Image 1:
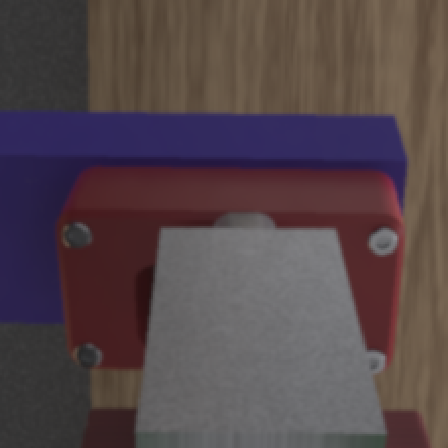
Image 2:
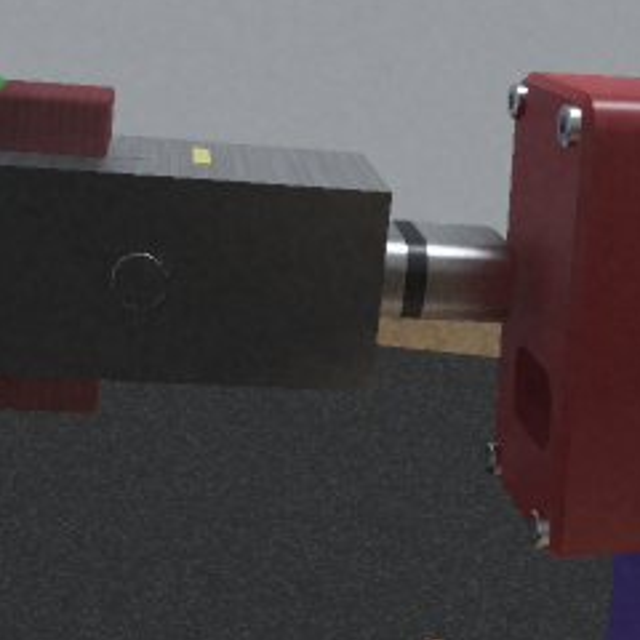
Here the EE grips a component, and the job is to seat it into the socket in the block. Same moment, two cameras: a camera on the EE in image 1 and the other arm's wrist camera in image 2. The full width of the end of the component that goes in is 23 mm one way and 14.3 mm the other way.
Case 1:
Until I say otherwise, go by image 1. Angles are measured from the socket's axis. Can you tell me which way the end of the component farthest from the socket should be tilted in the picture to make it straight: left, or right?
Left
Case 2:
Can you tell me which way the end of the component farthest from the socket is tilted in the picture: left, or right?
Right
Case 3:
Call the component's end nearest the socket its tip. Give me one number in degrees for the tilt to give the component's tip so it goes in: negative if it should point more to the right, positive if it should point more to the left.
-3.2°
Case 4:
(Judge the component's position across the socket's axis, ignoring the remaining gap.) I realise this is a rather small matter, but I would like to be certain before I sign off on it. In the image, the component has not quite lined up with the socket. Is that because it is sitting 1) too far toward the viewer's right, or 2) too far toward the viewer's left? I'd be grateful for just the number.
1
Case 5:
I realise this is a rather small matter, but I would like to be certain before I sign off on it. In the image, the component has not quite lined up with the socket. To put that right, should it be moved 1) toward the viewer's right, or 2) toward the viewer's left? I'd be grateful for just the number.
2
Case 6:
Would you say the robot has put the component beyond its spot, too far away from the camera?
No
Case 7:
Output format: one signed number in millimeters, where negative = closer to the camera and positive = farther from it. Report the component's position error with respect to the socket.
-17.7
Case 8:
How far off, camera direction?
17.7 mm too close to the camera.
